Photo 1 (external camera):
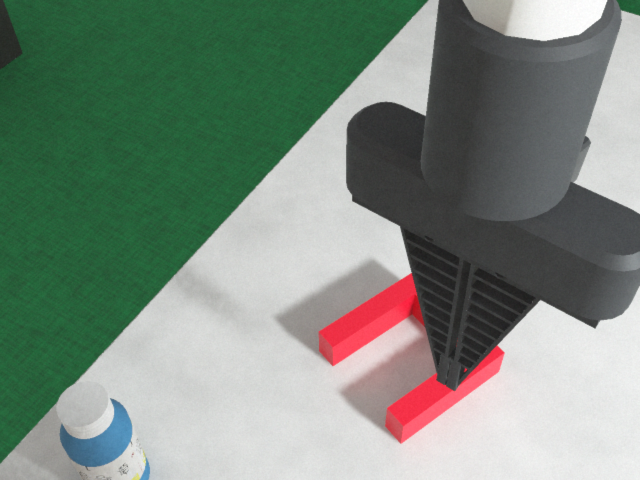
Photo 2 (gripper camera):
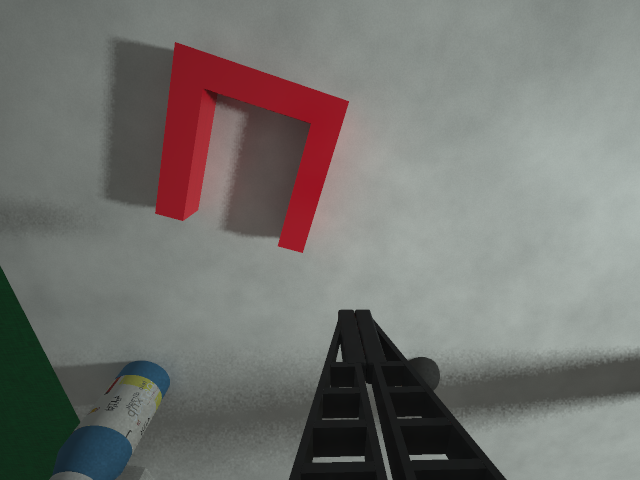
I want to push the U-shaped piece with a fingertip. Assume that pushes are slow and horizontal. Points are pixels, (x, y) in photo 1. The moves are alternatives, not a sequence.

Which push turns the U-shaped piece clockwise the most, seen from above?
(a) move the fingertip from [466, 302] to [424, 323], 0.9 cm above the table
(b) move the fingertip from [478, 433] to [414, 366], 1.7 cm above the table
(b)

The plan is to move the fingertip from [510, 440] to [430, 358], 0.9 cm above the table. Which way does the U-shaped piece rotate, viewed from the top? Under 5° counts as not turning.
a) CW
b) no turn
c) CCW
b

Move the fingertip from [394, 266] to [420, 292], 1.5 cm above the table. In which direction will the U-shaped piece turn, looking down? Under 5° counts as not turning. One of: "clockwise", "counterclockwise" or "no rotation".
clockwise

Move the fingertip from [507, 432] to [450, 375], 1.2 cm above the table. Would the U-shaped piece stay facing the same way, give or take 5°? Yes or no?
Yes

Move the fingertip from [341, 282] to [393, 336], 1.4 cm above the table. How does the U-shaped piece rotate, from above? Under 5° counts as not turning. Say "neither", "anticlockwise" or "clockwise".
anticlockwise

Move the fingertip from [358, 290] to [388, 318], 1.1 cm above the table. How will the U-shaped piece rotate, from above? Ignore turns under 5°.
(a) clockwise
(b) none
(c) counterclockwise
b

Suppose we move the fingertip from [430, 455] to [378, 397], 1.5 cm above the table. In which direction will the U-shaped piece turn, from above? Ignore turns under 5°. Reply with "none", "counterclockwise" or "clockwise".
clockwise

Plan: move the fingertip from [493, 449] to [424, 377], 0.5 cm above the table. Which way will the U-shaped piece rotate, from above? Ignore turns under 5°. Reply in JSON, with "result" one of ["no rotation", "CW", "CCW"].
{"result": "CW"}

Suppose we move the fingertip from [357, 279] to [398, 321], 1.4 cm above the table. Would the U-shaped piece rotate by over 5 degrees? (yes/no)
no
